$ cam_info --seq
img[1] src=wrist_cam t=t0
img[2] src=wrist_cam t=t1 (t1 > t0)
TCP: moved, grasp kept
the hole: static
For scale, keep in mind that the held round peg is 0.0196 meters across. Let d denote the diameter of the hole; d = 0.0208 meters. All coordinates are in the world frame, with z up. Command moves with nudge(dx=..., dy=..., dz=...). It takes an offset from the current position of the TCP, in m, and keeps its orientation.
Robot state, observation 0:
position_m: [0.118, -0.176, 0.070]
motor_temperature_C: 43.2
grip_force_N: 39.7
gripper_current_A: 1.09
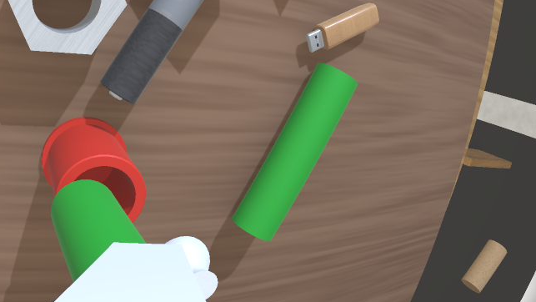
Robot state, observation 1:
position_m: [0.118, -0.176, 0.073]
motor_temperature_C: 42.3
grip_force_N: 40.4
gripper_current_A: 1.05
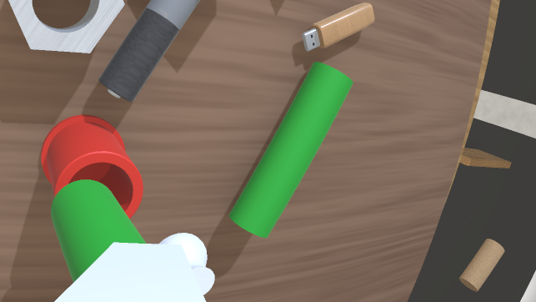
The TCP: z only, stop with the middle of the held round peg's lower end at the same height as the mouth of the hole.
nudge(dx=0.000, dy=0.000, dz=-0.005)
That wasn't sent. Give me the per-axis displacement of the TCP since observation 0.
[0.000, 0.000, 0.003]
